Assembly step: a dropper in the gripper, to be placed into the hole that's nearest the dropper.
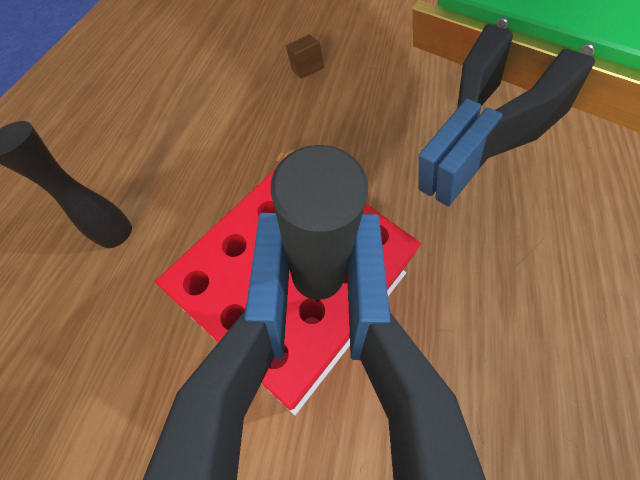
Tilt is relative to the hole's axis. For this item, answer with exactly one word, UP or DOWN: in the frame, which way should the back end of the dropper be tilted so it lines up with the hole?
UP
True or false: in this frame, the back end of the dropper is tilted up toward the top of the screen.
False
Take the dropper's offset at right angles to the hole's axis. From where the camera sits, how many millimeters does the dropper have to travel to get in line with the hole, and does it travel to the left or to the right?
2.7 mm, to the left
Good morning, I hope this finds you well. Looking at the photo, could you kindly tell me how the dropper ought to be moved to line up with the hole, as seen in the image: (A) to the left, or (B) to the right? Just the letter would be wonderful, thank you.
A
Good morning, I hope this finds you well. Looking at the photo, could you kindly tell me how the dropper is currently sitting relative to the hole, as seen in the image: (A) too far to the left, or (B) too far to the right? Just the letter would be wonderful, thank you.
B
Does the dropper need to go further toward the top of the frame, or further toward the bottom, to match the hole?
Further toward the bottom
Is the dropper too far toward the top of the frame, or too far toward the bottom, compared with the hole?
Too far toward the top
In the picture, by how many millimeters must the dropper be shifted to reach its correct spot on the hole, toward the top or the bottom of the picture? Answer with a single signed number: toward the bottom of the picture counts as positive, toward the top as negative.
+5.3 mm
